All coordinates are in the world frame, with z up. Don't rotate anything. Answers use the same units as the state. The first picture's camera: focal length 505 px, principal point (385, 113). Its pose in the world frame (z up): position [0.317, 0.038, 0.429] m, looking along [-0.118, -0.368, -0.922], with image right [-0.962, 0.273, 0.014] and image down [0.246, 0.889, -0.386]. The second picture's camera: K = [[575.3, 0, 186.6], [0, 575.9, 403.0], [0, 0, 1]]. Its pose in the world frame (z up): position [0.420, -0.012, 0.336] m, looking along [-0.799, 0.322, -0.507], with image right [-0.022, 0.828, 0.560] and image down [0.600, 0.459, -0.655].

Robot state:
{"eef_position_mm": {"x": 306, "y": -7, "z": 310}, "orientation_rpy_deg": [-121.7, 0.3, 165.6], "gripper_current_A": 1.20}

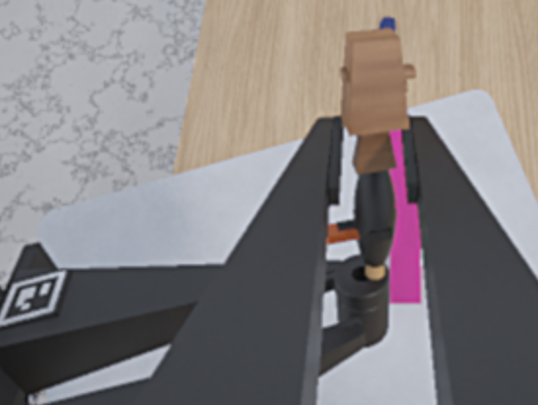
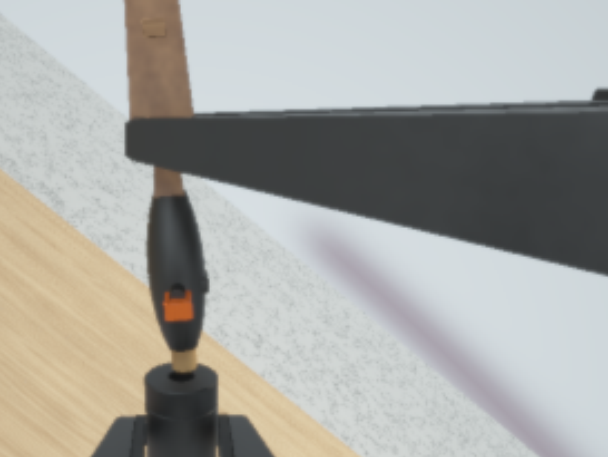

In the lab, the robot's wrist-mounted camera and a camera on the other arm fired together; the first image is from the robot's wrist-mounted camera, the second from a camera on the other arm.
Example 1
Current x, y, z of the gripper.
{"x": 306, "y": -7, "z": 310}
